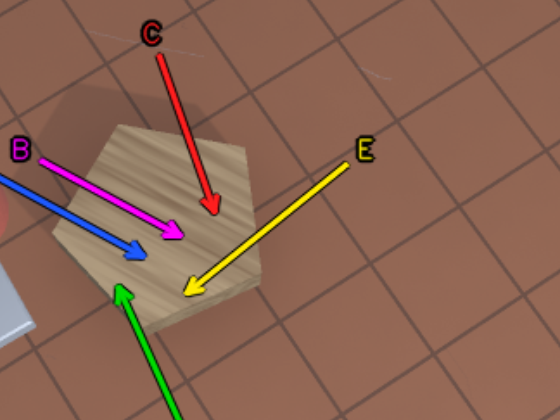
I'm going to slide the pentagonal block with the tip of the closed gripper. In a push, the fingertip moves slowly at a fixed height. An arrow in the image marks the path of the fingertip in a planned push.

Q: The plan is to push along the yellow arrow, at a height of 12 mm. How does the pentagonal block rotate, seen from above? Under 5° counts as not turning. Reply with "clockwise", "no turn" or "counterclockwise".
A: clockwise
